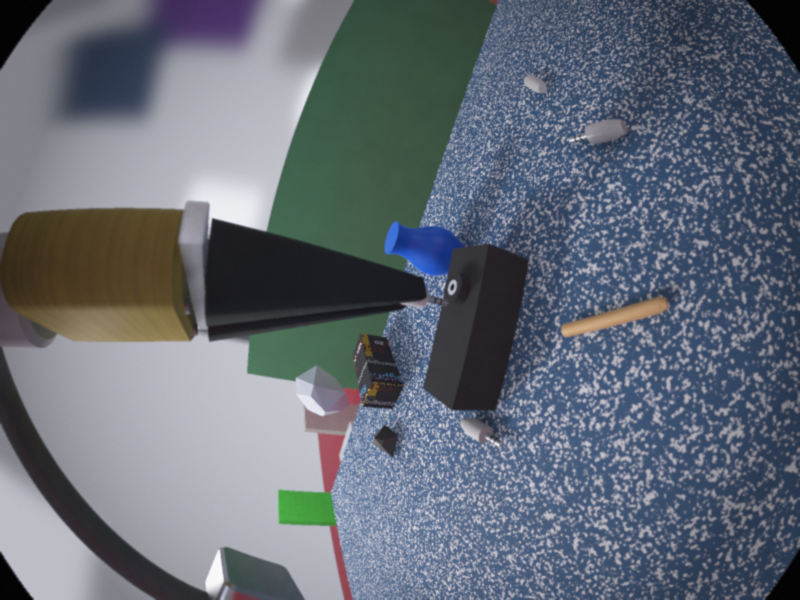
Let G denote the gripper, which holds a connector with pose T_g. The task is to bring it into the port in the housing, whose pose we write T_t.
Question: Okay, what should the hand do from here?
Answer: Tilt the connector's rear end 2° away from the viewer, pivoting on its tip. Shift the connector 8.6 mm toward the top of the picture and 4.0 mm away from the viewer. Then guide it straight in.

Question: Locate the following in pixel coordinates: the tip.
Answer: (447, 303)

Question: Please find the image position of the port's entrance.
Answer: (452, 287)

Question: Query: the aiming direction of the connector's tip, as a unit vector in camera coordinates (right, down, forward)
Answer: [0.89, 0.18, 0.41]

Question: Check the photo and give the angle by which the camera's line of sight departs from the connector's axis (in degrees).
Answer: 57°

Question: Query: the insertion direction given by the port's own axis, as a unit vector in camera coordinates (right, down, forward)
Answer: [0.91, 0.18, 0.37]

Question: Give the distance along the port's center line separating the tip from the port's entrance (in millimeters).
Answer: 3.1 mm

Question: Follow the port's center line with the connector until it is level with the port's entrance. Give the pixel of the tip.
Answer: (452, 304)
